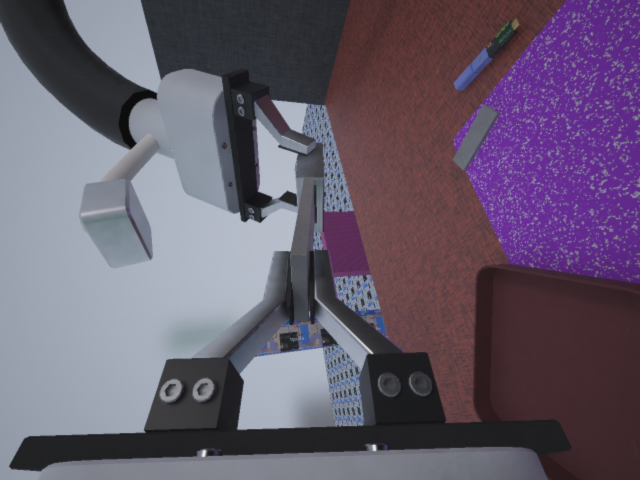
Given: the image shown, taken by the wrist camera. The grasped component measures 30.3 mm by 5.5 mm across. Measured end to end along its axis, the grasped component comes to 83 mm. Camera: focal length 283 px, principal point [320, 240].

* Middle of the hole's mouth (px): [312, 205]
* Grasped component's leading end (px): [309, 201]
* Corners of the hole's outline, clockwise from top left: [306, 185], [316, 185], [316, 223], [308, 223]
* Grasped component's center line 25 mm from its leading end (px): [307, 218]
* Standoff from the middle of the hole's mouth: 1.31 cm
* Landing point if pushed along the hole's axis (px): [309, 189]
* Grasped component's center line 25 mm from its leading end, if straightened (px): [309, 227]
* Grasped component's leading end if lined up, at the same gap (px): [312, 217]

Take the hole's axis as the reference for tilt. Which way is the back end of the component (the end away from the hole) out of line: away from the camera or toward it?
Toward it

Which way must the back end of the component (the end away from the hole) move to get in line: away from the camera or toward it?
Away from the camera

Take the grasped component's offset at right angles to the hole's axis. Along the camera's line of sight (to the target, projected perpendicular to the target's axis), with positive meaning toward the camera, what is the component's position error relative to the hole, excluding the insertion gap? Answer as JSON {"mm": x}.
{"mm": 12.2}

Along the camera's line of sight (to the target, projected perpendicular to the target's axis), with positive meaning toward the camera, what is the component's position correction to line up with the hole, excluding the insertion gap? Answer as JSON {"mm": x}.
{"mm": -12.2}

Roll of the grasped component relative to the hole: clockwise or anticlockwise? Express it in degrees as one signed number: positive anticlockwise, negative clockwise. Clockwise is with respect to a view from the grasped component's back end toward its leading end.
0

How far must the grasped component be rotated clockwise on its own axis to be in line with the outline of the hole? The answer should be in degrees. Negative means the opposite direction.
0

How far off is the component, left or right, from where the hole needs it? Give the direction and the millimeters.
1.6 mm left

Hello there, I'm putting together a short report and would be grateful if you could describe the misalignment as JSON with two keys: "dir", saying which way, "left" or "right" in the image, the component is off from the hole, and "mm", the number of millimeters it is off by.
{"dir": "left", "mm": 1.6}

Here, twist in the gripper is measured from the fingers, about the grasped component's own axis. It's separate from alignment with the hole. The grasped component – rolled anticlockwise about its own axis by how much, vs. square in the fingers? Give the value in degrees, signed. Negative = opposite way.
0

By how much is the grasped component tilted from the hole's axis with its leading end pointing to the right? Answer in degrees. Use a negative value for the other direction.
2

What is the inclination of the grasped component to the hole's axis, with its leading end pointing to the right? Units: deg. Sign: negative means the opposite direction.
2
